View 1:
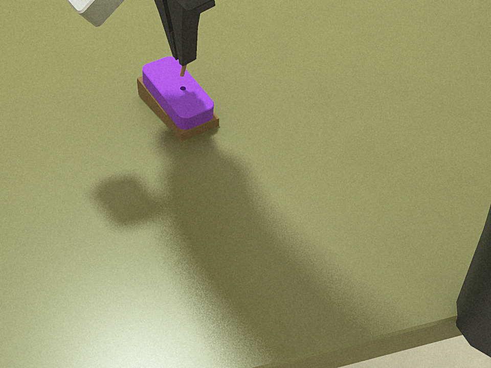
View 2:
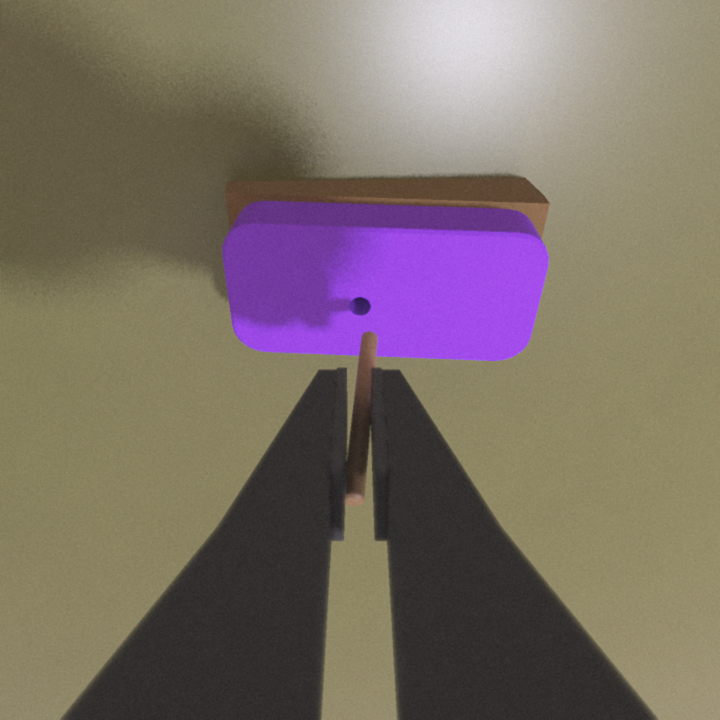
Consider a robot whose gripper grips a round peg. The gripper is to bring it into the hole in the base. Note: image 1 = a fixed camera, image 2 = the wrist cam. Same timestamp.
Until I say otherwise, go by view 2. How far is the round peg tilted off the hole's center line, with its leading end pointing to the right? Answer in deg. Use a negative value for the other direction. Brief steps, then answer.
Leading end at [369, 336]
30 mm back along its center line: [359, 436]
If it were straight, that would be at [366, 420]
The difference has a component of 5.2 px to the left
At about 5.01 px/mm, that's 5.2 / 5.01 = 1.0 mm
Its rear end leans asin(1.0 / 30) = 2° that way, so its leading end points to the right
Answer: 2

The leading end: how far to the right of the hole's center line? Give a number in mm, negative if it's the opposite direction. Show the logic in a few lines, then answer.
Leading end at [369, 336], hole at [360, 306]
Gap along the axis ≈ 13.8 mm
Pushed straight in, it lands at [371, 306]
Its miss has a component of 11.0 px to the right
Scale that way ≈ 3.83 px/mm
Offset = 11.0 / 3.83 = 2.9 mm
Answer: 2.9

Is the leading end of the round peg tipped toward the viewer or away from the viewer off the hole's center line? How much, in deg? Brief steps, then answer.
If it were straight, the round peg would be seen about 34° from end-on
It's seen about 43° from end-on
Its rear end leans 43 - 34 = 9° away from the viewer, so its leading end points toward the viewer
Answer: toward, 9°
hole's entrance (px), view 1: [183, 88]
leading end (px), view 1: [181, 75]
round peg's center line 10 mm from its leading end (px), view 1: [183, 67]
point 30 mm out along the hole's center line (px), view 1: [183, 64]
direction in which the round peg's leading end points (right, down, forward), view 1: [-0.25, 0.64, 0.72]
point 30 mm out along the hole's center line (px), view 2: [354, 376]
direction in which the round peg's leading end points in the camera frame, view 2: [0.08, -0.71, 0.69]
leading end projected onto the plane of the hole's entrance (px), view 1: [181, 86]

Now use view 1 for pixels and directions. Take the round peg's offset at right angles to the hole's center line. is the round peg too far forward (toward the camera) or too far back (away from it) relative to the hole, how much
too far back, 2.4 mm

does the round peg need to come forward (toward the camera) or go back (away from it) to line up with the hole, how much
forward, 2.4 mm
